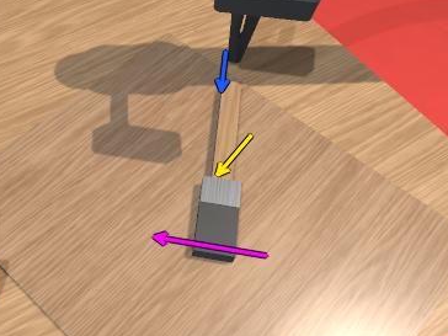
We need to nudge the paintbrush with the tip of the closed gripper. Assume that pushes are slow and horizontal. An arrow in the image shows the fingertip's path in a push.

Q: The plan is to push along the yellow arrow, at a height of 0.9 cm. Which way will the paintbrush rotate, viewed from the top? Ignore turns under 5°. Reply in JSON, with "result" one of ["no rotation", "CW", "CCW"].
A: {"result": "CCW"}
